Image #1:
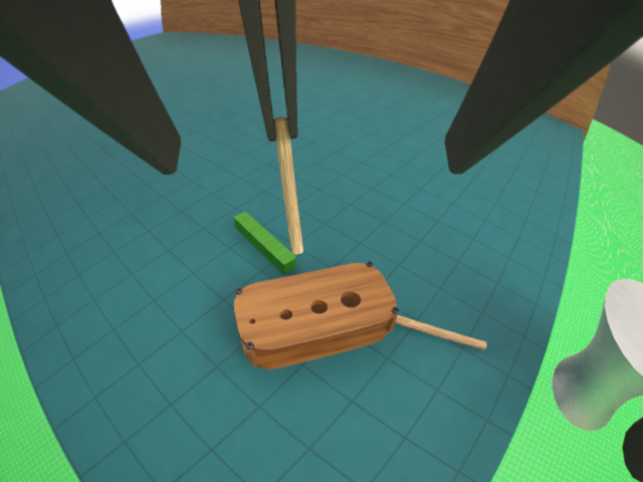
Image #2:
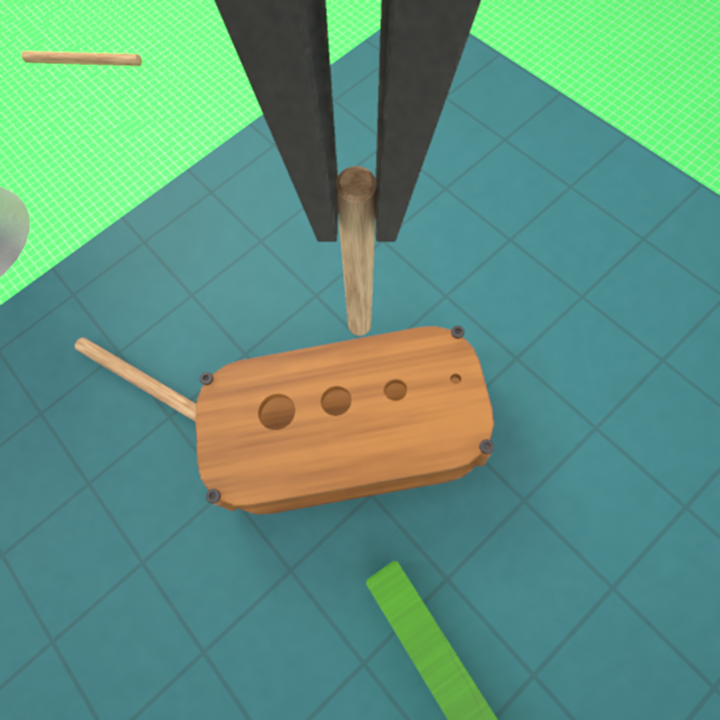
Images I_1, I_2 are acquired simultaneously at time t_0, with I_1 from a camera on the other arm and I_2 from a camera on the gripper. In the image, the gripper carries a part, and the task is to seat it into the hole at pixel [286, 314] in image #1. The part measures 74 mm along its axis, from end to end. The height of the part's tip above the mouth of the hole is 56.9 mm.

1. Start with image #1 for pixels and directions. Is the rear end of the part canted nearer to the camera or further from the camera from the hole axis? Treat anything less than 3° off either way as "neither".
Further
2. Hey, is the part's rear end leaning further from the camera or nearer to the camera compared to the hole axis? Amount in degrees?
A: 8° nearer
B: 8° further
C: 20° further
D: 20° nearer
B
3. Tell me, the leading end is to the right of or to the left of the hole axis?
Right
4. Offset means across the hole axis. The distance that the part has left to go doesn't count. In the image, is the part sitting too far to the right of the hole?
Yes
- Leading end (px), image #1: [297, 251]
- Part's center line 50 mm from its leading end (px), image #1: [286, 166]
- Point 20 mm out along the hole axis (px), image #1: [284, 295]
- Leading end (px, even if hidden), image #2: [359, 325]
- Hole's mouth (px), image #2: [395, 389]
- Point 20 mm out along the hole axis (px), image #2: [393, 371]
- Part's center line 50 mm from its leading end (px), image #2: [357, 248]
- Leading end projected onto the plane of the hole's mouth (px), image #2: [373, 389]
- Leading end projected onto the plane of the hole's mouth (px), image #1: [298, 313]
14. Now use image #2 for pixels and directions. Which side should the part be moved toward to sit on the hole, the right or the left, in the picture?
right
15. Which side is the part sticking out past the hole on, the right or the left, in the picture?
left
